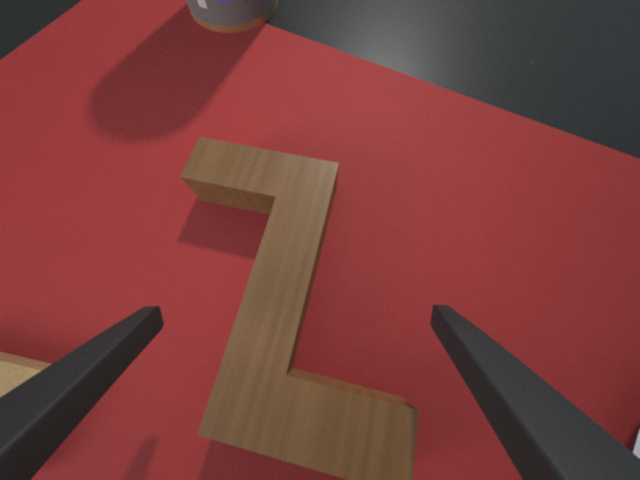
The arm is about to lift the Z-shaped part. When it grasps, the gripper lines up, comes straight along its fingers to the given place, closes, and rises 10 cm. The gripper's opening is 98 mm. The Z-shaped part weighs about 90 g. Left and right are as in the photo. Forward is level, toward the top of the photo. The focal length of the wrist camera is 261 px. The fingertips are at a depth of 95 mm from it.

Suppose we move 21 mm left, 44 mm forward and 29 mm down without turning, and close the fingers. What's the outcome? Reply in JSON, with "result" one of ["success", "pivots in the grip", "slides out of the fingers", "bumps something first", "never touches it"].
{"result": "success"}

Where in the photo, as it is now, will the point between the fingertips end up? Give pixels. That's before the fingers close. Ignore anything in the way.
(265, 232)

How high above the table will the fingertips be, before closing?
11 mm

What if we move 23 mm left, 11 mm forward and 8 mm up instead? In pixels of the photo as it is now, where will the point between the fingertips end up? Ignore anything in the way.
(228, 279)

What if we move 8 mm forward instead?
(296, 292)

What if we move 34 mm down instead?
(302, 320)

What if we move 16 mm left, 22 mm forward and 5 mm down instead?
(260, 259)

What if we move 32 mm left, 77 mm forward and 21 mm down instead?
(246, 171)

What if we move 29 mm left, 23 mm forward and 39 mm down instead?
(251, 275)
